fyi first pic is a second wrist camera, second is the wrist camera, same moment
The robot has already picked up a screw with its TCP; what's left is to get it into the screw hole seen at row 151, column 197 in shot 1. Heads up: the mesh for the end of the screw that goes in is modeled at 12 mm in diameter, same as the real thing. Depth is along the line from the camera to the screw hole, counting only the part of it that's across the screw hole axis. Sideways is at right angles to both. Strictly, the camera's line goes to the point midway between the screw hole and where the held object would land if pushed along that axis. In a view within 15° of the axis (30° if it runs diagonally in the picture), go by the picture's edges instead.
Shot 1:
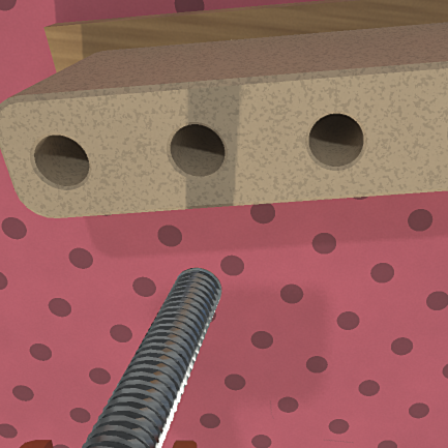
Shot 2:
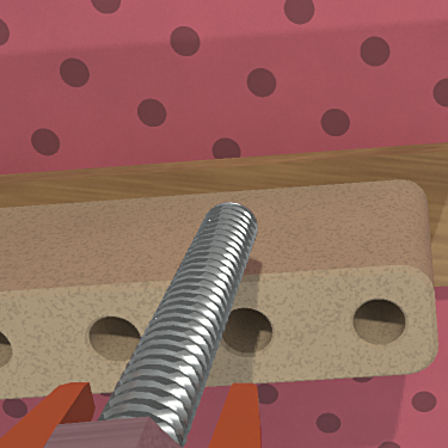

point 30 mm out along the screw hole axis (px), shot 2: (212, 415)
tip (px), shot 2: (231, 225)
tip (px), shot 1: (199, 287)
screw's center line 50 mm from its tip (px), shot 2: (167, 374)
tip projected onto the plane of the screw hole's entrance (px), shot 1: (205, 270)
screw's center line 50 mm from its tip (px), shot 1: (130, 430)
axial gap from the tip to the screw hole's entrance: 8.1 mm
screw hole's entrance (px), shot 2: (245, 332)
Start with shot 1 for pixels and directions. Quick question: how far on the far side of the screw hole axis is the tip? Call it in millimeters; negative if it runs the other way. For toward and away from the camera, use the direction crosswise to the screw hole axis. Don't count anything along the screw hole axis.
29.5
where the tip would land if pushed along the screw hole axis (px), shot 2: (240, 210)
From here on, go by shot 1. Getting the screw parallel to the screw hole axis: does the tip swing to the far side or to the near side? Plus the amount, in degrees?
near side, 1°
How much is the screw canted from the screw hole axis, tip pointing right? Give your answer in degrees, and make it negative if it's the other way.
3
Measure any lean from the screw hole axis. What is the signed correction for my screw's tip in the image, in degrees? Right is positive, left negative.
-3°
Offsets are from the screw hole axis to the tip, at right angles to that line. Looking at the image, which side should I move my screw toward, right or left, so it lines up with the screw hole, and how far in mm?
Left, 13.5 mm
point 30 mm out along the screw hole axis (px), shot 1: (166, 203)
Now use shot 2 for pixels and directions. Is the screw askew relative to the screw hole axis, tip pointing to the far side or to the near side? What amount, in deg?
near side, 1°
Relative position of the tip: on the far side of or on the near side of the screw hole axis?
near side
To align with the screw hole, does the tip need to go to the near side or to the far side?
far side
